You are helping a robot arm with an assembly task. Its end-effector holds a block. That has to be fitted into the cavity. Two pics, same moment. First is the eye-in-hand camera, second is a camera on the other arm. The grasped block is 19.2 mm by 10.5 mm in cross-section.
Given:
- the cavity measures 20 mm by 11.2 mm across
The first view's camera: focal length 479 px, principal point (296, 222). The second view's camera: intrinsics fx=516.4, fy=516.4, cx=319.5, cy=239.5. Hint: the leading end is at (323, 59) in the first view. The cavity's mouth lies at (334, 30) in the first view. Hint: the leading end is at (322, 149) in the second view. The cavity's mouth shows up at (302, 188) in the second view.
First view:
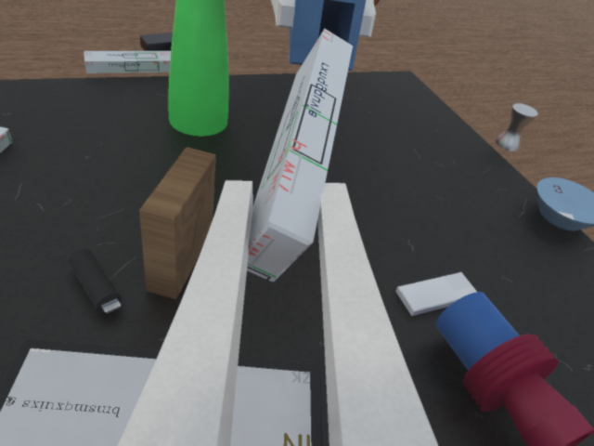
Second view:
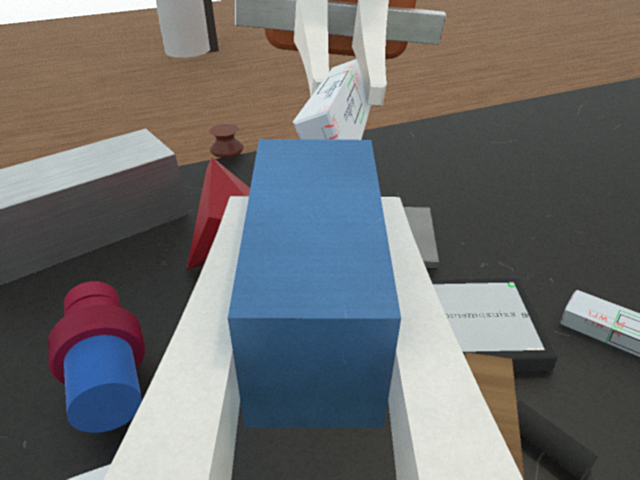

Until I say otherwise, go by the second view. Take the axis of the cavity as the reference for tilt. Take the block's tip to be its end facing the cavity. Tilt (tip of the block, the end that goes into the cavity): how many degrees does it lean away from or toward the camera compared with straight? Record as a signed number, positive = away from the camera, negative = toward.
-11°
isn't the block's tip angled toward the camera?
yes
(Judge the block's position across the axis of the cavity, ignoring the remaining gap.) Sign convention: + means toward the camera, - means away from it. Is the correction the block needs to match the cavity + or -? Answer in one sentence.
The correction is +.
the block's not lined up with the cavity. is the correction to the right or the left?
to the left
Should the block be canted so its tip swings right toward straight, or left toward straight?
Right
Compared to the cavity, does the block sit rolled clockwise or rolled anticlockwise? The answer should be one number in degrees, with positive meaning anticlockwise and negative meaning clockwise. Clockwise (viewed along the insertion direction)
-22
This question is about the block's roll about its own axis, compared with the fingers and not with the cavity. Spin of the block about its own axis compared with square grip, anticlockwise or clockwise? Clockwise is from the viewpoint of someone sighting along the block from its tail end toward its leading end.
clockwise
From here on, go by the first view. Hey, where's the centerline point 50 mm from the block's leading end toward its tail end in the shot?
(297, 158)
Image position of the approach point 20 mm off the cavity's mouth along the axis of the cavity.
(338, 49)
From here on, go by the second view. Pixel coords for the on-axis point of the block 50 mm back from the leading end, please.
(343, 104)
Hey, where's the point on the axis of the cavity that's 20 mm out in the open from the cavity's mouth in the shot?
(304, 147)
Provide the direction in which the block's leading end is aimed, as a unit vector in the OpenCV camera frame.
[-0.16, 0.47, -0.87]
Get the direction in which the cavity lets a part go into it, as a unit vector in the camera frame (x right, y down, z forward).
[0.01, 0.64, -0.77]
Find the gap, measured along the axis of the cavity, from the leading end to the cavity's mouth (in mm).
24 mm
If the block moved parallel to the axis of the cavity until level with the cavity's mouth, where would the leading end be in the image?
(323, 197)
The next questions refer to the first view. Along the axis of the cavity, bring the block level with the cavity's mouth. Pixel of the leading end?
(320, 35)
